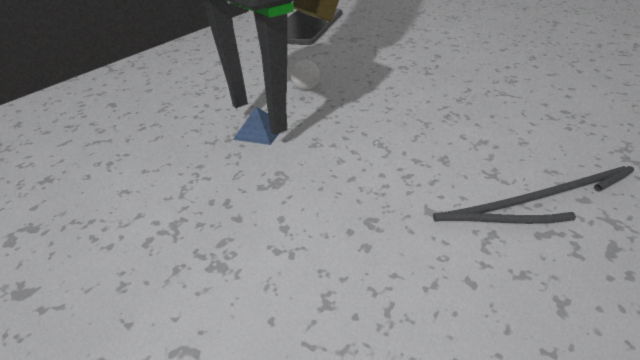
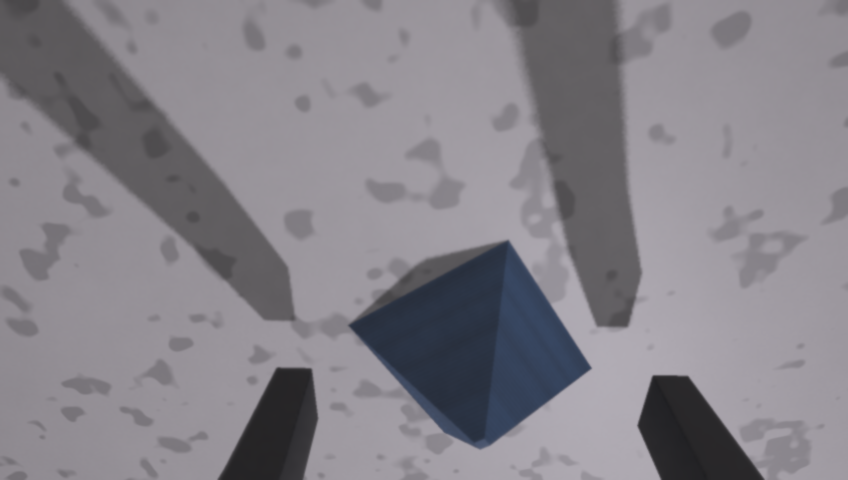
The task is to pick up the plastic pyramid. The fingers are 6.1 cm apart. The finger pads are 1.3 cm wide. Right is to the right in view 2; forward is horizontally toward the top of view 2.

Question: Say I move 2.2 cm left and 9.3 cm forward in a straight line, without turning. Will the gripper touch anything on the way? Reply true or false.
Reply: true
